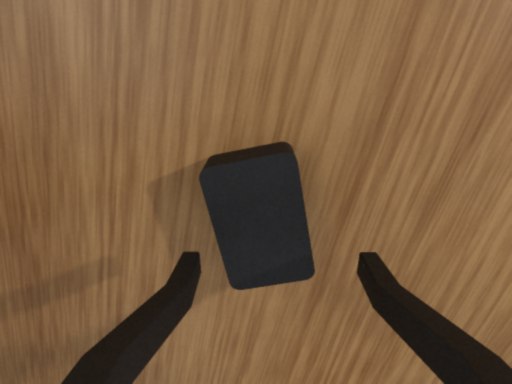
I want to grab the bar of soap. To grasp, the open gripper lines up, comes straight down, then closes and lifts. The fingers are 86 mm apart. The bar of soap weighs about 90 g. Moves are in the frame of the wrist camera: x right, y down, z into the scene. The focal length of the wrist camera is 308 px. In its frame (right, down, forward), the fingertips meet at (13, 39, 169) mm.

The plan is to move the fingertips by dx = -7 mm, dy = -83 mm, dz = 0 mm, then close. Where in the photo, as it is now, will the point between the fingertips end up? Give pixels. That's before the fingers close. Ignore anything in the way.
(265, 111)

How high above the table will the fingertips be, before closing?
10 mm

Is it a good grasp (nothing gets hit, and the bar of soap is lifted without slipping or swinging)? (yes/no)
no

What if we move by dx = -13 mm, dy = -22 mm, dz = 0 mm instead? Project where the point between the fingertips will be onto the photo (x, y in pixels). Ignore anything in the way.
(255, 222)

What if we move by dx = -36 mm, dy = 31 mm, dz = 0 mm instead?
(213, 320)

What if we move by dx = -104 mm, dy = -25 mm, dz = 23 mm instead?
(108, 213)

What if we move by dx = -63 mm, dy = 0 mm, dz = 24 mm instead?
(175, 254)
